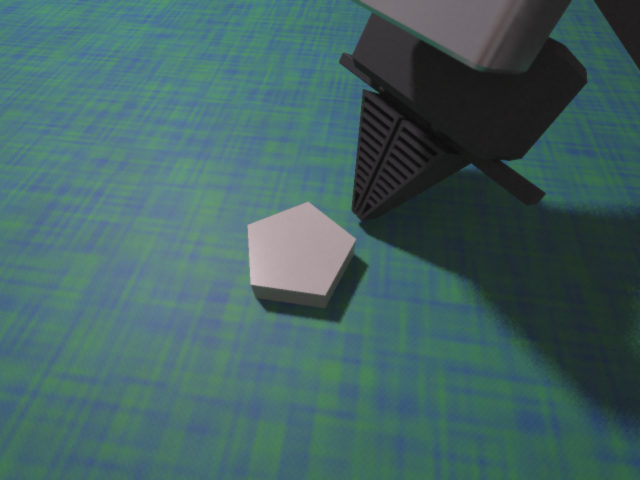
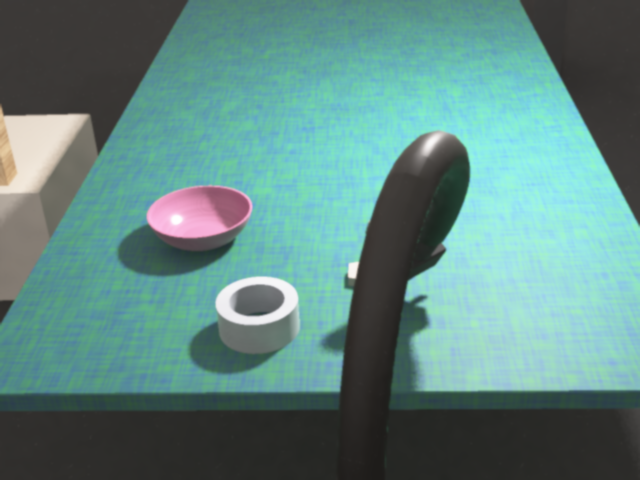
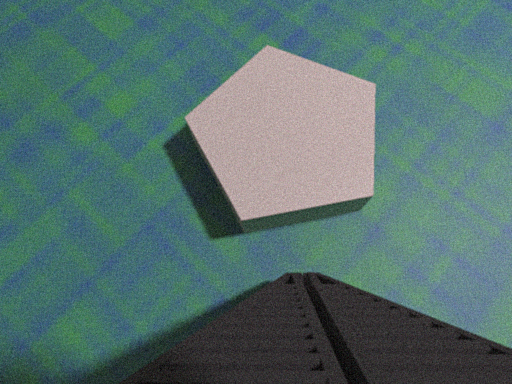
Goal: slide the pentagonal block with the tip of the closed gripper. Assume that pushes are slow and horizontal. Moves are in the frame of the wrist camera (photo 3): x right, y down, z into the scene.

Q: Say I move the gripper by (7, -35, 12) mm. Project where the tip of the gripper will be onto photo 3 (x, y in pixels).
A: (319, 172)

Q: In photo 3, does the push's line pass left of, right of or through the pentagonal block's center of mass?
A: Right of it

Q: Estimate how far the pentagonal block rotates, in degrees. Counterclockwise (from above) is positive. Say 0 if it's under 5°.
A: 14

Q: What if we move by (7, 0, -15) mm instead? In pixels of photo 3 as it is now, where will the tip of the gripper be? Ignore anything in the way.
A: (343, 318)

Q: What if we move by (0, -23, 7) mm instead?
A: (298, 211)
